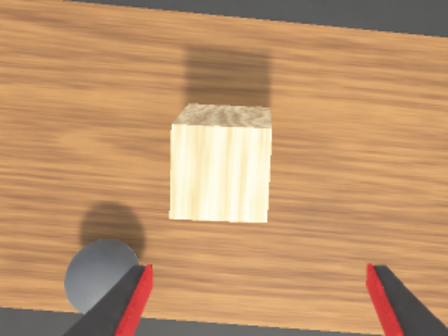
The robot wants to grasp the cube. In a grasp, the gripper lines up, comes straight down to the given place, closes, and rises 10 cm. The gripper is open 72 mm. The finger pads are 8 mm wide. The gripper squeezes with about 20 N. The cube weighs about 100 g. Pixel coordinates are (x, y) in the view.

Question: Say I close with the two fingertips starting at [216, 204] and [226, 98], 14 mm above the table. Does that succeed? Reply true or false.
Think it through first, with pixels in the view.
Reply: Way in: clear.
The fingers overlap it by 41 mm from their tips.
Width at the pads: 55 mm
Once gripped, the pads press on it head-on.
Weight: about 100 g
Center of mass: [224, 158], 4 mm horizontally from the middle of where it's gripped
The pads can hold that.
Answer: true
